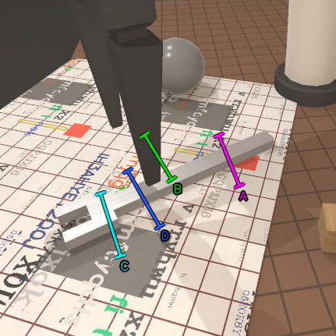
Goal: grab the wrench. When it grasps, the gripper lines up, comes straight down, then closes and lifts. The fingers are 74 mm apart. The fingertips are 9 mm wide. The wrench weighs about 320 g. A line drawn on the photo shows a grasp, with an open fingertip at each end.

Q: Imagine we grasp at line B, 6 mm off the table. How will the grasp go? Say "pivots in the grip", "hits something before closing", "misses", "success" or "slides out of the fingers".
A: hits something before closing
